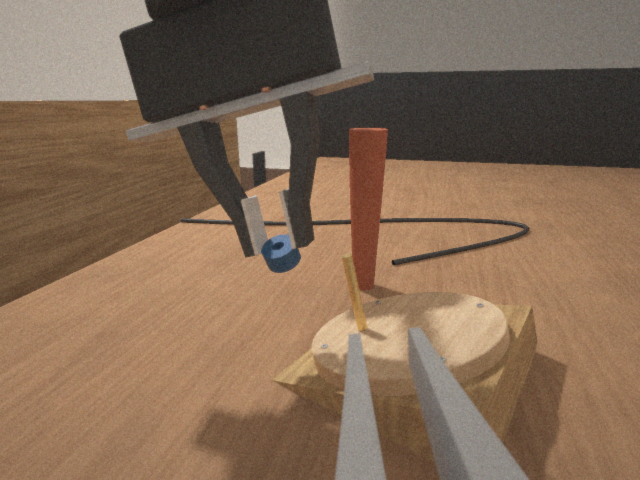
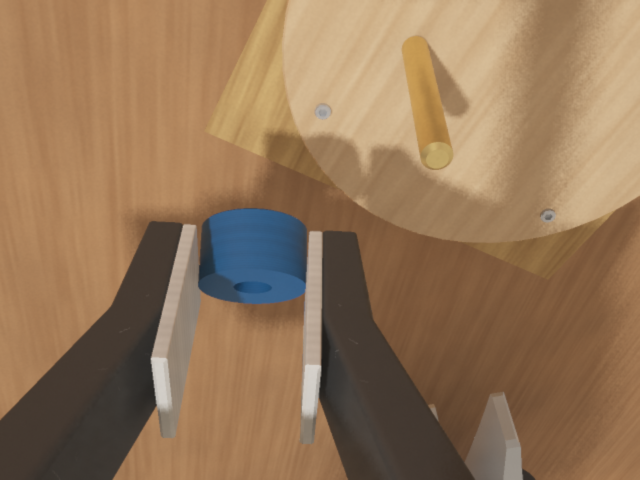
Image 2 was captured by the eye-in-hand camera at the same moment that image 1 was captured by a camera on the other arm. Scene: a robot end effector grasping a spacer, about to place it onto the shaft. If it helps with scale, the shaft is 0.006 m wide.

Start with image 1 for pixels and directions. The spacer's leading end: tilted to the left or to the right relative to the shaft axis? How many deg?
Right, 5 deg
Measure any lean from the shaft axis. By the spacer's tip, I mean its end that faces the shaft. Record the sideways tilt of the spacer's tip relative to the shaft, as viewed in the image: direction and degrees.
Right, 5°
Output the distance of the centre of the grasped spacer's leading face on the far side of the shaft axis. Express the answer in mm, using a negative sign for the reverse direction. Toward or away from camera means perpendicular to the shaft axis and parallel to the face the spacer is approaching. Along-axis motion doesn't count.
-4.4
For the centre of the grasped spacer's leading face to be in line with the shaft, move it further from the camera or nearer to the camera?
Further
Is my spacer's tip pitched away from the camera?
Yes.
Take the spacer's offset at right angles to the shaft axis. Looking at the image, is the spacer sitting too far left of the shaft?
Yes
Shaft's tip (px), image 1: (346, 254)
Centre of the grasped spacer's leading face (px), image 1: (284, 260)
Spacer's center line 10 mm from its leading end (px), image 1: (278, 247)
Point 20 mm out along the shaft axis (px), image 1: (339, 220)
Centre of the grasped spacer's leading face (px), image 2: (254, 229)
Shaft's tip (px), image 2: (437, 159)
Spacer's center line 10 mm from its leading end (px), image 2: (252, 280)
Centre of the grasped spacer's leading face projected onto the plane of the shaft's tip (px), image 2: (256, 211)
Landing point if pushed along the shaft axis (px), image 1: (286, 270)
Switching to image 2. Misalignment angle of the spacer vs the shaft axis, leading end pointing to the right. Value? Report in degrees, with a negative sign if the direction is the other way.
1
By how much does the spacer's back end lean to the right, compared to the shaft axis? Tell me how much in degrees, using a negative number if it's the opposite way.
-1
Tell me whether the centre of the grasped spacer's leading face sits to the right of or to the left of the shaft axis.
Left
